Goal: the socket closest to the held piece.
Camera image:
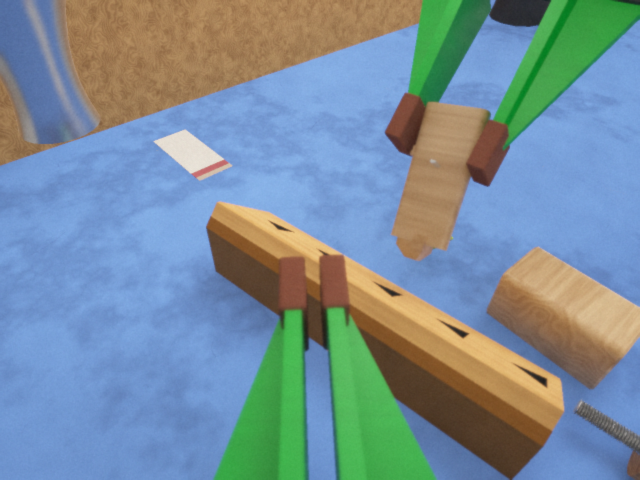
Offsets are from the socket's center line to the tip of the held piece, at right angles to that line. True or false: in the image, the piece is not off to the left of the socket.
True
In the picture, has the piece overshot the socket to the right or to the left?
It has overshot to the right.
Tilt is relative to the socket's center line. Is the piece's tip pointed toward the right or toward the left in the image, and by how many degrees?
Toward the right, 10°
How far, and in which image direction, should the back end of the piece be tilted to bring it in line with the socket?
10° to the right
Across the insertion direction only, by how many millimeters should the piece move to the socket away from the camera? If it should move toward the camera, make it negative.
+6 mm
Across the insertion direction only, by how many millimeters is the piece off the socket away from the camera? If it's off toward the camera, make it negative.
-6 mm
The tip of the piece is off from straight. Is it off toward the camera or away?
toward
